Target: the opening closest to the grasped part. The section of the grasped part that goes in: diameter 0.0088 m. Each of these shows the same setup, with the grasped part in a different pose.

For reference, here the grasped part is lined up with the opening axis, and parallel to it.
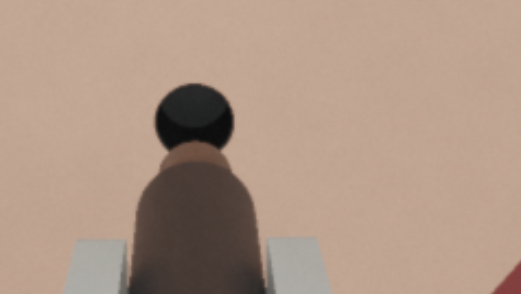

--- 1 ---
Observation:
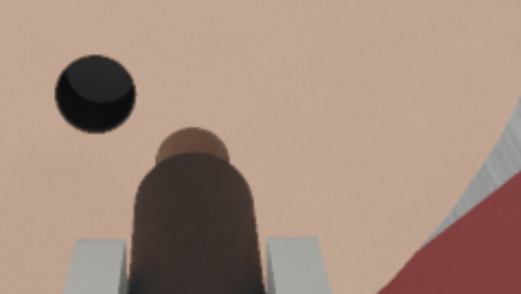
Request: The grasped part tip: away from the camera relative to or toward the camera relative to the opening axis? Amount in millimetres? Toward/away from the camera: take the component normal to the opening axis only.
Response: Away, 1.3 mm
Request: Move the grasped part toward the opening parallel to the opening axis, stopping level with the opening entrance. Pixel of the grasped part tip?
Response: [192, 114]
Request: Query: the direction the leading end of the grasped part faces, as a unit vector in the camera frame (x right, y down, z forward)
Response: [0.00, -0.29, 0.96]

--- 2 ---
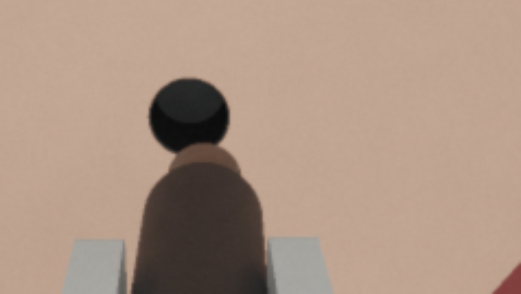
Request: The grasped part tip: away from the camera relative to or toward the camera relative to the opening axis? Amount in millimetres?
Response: Away, 1.9 mm
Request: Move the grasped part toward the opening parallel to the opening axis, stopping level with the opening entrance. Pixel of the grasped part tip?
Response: [203, 131]
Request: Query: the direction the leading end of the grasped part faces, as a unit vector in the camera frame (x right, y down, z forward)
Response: [0.03, -0.24, 0.97]

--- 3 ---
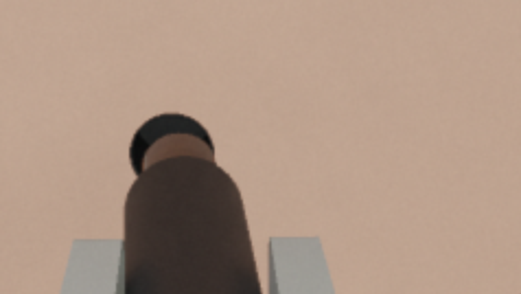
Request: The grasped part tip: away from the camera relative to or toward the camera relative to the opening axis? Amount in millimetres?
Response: Toward, 2.0 mm
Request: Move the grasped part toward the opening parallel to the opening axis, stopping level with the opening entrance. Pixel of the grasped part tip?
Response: [179, 138]
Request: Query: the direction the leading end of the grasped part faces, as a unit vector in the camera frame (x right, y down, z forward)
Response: [-0.03, -0.27, 0.96]

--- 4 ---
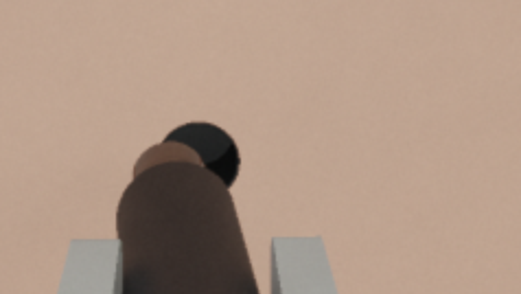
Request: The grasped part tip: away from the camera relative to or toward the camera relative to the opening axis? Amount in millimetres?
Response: Toward, 2.5 mm
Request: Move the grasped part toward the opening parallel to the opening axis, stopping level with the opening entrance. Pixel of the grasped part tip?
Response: [170, 142]
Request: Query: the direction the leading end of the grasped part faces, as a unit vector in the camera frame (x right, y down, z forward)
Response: [-0.05, -0.24, 0.97]

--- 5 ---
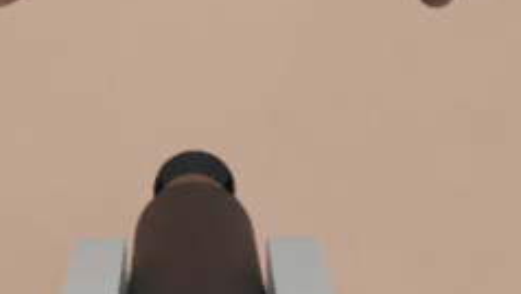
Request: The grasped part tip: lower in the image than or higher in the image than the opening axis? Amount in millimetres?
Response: Higher, 1.4 mm
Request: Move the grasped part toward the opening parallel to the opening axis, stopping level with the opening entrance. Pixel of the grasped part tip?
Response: [192, 180]
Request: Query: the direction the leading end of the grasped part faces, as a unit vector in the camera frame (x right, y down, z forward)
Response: [0.01, -0.14, 0.99]

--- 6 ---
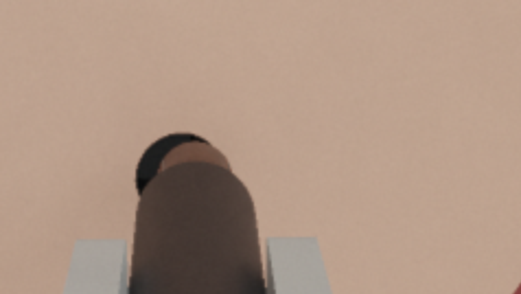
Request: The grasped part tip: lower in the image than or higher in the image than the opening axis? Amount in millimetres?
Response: Higher, 0.2 mm
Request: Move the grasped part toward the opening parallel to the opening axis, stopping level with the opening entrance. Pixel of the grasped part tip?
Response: [192, 173]
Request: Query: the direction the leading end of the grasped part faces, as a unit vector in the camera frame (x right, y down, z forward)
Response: [0.01, -0.24, 0.97]

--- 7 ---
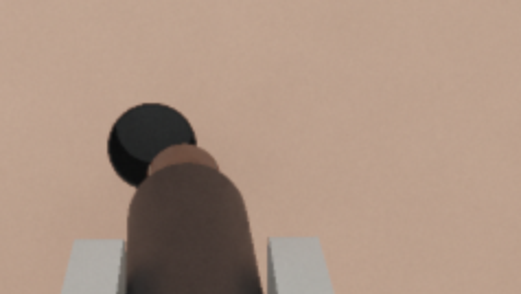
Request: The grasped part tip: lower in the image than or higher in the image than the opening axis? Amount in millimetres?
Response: Lower, 3.5 mm
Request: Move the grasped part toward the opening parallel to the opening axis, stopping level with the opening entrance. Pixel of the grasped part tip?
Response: [183, 176]
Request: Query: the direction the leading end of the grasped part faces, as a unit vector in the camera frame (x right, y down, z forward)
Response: [-0.02, -0.24, 0.97]
